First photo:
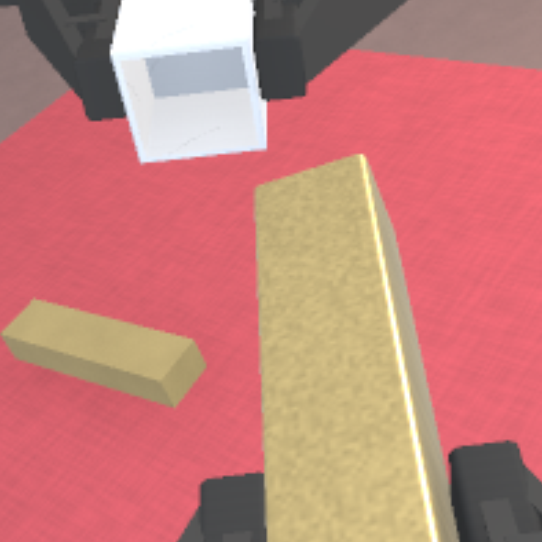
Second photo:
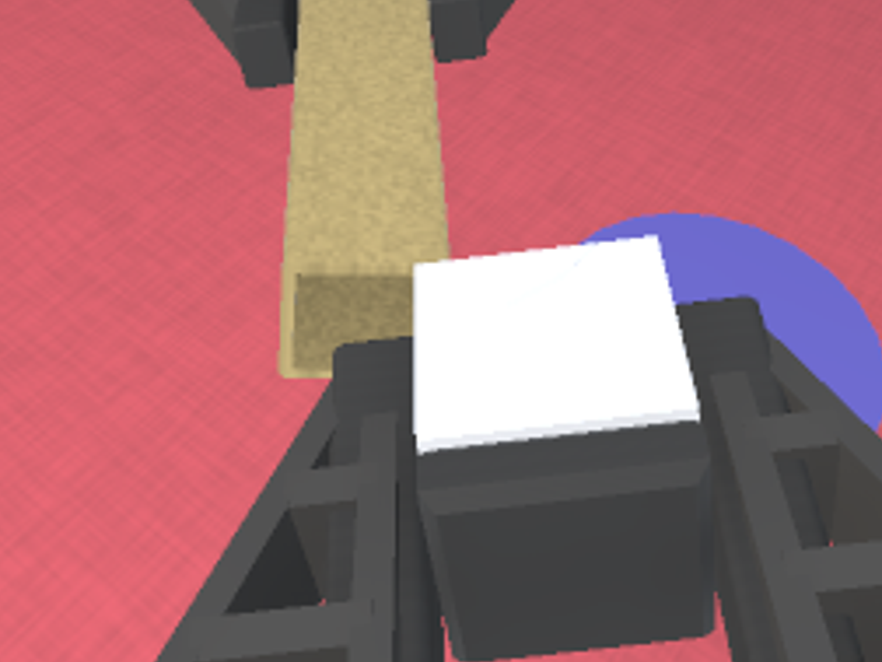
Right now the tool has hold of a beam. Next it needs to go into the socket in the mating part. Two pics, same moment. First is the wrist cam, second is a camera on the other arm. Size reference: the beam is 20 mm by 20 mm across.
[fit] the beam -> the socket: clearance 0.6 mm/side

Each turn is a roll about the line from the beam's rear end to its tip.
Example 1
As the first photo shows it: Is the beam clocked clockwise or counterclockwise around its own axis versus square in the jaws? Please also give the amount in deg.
counterclockwise, 13°

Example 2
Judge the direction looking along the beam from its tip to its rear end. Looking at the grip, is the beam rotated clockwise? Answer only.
yes
